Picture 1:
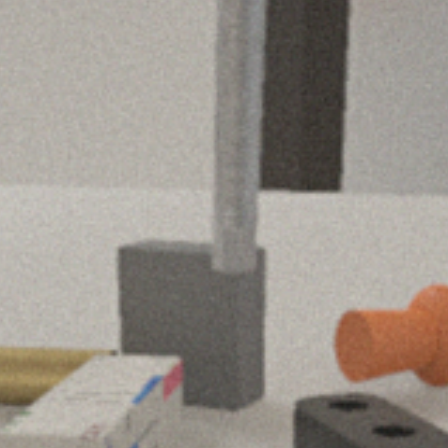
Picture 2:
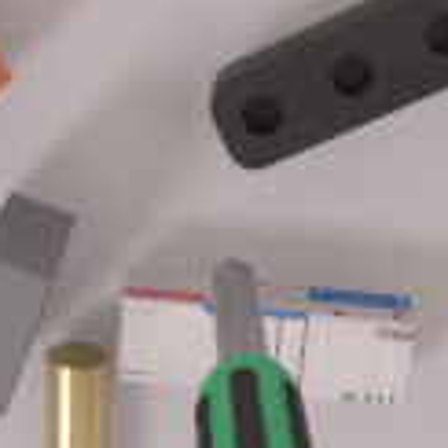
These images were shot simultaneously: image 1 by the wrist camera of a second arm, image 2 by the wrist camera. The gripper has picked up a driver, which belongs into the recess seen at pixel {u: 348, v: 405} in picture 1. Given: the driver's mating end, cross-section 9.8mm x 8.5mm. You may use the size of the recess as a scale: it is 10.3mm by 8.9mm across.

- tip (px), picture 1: (233, 270)
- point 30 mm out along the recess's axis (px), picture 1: (355, 269)
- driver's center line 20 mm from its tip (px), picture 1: (236, 175)
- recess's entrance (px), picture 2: (262, 115)
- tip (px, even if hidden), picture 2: (232, 277)
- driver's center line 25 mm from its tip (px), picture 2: (238, 321)
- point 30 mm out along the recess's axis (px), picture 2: (262, 155)
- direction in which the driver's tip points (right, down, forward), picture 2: [-0.08, -0.53, 0.84]
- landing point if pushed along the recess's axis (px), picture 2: (235, 230)
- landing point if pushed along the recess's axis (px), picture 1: (233, 396)

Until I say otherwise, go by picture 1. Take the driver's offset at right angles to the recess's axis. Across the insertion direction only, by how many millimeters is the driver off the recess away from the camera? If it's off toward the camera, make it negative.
+7.0 mm

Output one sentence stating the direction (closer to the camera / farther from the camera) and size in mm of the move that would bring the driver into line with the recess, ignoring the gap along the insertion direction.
Move it 7.0 mm closer to the camera.

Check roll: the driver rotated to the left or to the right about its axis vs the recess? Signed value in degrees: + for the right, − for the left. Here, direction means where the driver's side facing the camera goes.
-22

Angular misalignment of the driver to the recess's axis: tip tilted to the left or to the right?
left

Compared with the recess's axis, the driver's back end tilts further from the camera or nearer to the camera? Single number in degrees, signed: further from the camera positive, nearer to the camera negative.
-4
